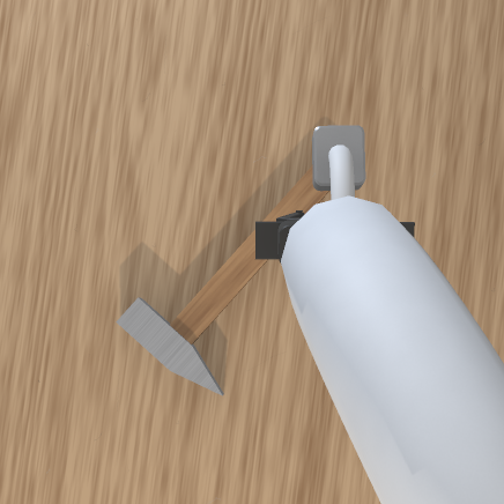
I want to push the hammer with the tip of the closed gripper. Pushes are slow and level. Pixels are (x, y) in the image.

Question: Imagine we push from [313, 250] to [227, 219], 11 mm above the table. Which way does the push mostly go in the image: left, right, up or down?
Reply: left

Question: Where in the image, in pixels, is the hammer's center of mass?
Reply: [176, 334]

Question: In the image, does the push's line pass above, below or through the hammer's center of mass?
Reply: Above it

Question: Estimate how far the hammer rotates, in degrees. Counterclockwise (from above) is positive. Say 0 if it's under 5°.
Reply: 29
